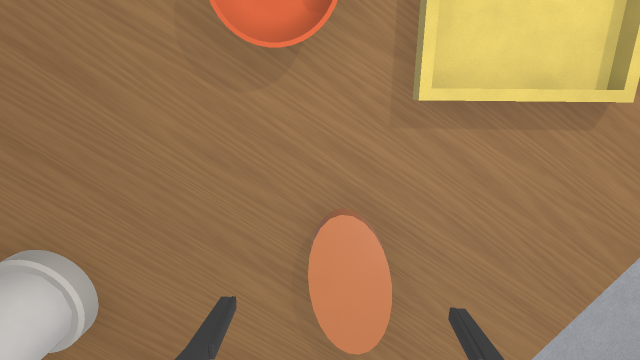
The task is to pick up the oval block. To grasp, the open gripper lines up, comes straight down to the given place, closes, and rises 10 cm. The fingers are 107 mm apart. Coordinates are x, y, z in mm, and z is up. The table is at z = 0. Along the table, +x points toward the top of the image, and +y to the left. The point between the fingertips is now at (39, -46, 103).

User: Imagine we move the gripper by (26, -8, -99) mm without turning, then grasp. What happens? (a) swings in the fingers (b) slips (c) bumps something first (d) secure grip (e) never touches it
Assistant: e

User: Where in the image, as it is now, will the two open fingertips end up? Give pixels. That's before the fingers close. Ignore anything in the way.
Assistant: (278, 194) and (418, 200)
